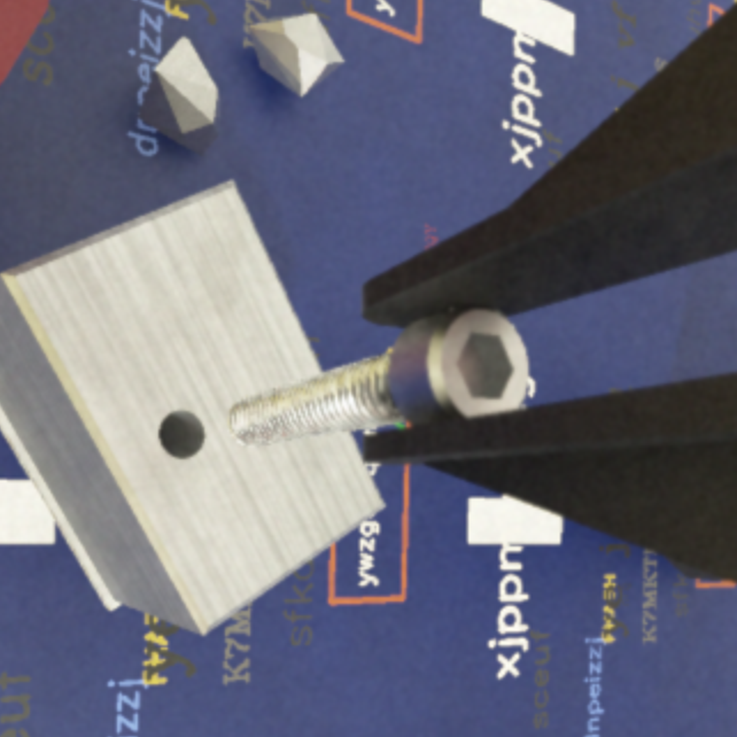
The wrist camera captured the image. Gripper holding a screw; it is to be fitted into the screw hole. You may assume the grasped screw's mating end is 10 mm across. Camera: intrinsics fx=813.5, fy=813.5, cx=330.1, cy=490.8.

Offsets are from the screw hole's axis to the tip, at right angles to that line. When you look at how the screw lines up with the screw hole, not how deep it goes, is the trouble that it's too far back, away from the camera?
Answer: Yes
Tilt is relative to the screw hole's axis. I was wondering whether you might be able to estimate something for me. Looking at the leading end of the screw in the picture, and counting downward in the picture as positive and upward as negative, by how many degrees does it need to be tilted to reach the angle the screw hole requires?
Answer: -1.7°
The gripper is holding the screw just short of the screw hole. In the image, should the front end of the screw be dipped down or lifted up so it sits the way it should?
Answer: up
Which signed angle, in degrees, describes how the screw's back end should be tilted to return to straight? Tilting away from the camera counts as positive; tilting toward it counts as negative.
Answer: +1.7°
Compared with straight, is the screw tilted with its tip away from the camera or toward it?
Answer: It's tilted with its tip away from the camera.
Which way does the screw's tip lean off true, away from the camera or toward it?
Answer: Away
